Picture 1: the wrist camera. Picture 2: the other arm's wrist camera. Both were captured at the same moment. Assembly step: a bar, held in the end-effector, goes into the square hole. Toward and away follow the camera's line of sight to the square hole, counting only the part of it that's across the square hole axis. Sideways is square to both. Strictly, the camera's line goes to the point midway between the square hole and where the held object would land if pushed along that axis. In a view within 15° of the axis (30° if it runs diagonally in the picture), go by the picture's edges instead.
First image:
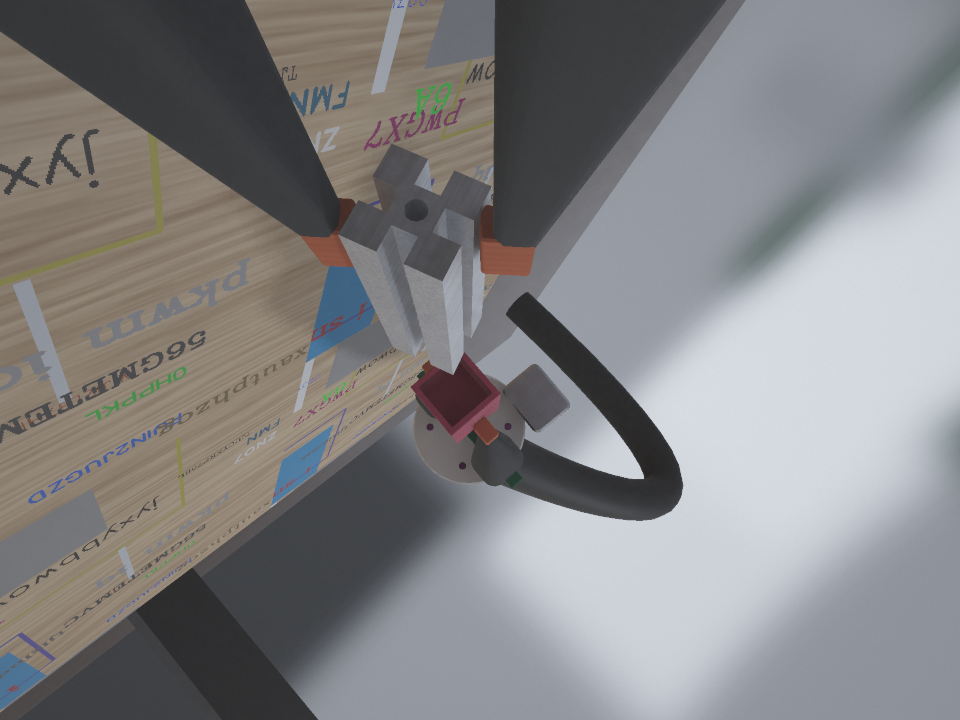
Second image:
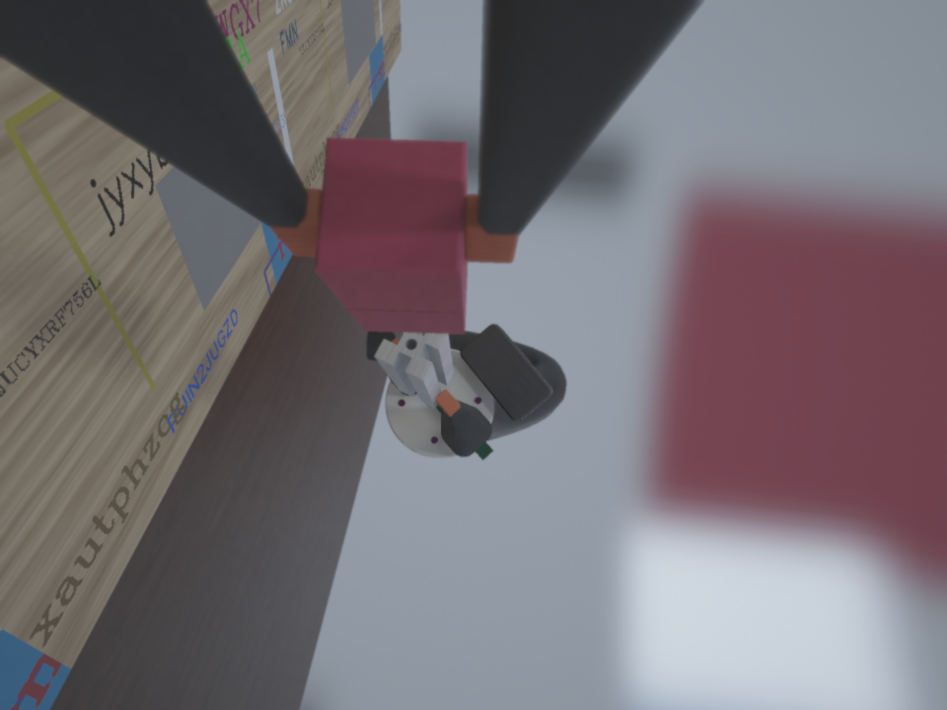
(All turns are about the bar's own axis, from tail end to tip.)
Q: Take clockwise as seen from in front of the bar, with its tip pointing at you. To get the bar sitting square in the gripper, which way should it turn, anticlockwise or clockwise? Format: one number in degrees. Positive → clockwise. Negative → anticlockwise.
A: 22
